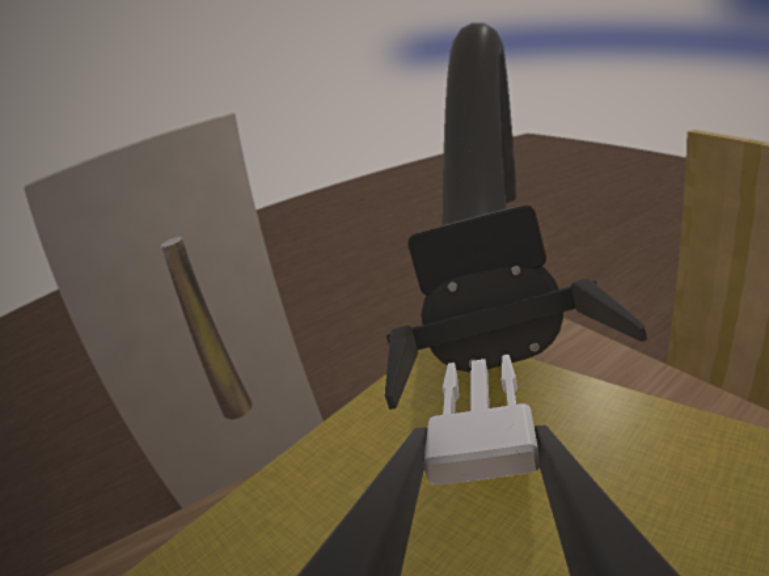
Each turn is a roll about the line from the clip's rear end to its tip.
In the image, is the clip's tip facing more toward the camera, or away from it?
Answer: away
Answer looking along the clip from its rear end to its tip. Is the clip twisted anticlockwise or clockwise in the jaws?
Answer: anticlockwise
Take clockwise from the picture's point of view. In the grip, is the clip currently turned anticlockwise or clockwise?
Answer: anticlockwise
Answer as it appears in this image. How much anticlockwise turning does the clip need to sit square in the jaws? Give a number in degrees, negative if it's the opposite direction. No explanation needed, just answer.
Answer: -9
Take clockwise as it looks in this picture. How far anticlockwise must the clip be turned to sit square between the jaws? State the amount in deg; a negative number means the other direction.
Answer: -9
